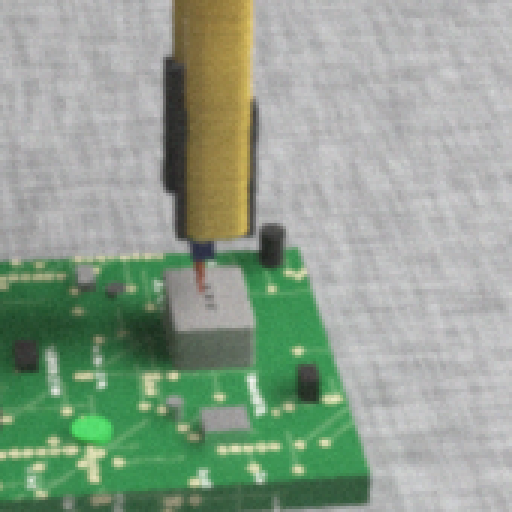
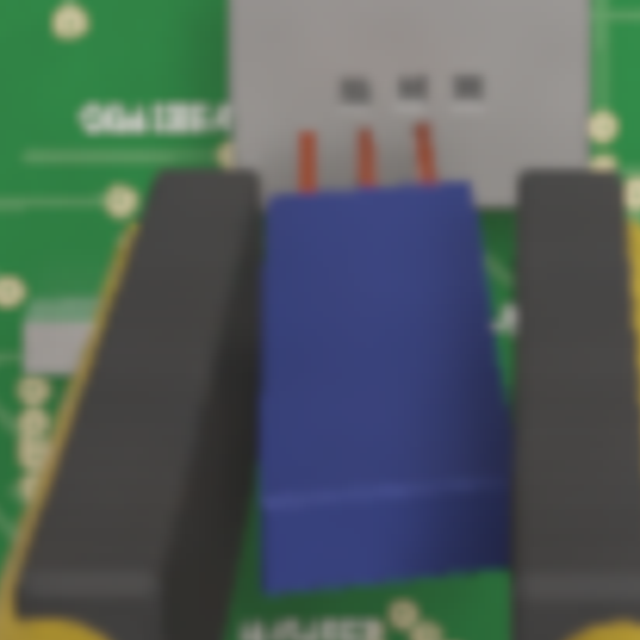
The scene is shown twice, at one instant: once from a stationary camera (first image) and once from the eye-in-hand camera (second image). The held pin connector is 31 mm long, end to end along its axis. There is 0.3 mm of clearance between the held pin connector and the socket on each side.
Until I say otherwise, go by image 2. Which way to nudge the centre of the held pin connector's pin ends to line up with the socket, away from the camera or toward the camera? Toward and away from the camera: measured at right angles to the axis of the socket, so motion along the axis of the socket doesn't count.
toward
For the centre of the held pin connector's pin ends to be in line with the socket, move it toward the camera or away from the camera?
toward
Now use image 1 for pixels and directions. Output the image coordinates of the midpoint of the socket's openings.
(207, 296)
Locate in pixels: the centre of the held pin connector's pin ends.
(198, 280)
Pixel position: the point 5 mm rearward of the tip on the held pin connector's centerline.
(198, 259)
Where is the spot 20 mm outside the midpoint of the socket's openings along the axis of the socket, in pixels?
(209, 205)
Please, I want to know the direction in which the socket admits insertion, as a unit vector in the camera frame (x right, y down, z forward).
[-0.08, 0.86, 0.50]
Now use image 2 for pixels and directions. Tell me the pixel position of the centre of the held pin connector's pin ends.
(364, 134)
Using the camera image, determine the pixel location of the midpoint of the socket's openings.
(410, 92)
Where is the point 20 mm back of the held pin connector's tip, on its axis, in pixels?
(379, 362)
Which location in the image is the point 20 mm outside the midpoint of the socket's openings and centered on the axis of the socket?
(395, 307)
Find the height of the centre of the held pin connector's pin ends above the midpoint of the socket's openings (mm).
2
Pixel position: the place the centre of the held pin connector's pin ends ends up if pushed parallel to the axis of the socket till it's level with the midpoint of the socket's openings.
(366, 116)
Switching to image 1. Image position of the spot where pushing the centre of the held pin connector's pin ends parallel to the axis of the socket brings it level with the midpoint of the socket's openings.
(198, 289)
